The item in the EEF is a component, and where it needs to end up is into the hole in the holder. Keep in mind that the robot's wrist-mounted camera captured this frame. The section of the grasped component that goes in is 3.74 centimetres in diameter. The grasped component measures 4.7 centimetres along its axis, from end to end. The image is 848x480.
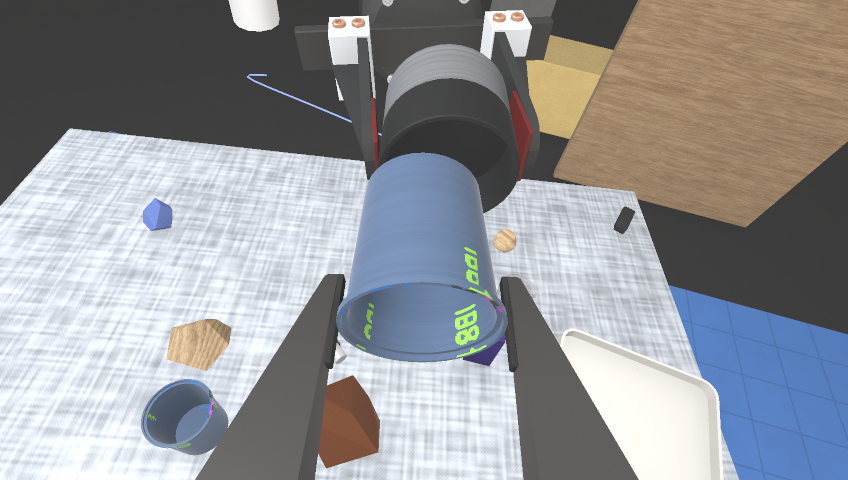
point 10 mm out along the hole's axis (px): (449, 197)
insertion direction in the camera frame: [0.01, -0.80, 0.60]
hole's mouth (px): (448, 176)
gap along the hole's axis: 10.5 mm
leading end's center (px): (422, 198)
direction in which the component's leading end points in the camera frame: [0.00, -0.79, 0.61]
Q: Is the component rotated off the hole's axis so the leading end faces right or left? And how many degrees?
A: left, 0.6°
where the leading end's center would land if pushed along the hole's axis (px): (423, 176)
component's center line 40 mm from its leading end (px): (422, 303)
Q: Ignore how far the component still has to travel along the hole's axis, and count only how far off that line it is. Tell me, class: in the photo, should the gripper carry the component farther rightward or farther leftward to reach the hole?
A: It should carry it farther rightward.
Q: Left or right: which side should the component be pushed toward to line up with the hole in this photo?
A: right
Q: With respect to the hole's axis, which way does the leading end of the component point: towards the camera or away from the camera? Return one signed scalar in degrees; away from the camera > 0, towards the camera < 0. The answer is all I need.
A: 1.3
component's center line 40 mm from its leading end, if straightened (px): (420, 305)
